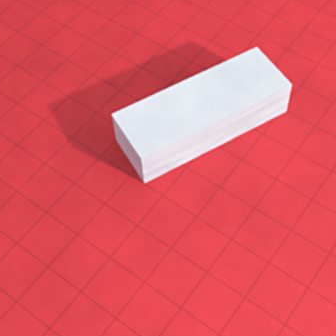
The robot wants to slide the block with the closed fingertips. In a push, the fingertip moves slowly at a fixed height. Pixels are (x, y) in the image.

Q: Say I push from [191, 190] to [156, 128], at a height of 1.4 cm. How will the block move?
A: It slides, and turns clockwise by about 30° (seen from above).
